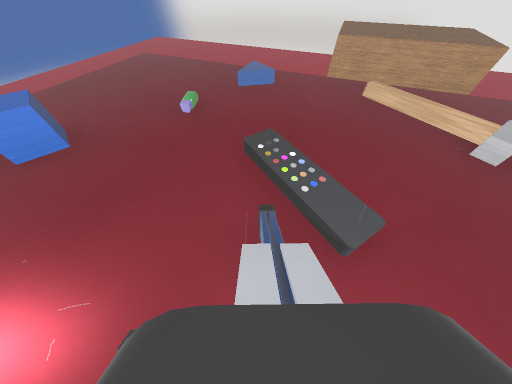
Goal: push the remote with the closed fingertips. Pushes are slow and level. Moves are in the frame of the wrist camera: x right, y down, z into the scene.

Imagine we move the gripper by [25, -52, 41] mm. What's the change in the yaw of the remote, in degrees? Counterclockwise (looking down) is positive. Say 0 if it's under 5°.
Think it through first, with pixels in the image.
The push goes from [265, 218] to [286, 167].
In the image, it goes mostly up.
The center of mass is at [298, 177].
The push's line passes left of the center of mass.
Pushing up, left of the center of mass, turns it clockwise.
Answer: -15

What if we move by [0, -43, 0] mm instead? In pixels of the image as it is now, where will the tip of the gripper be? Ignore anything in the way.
[265, 170]
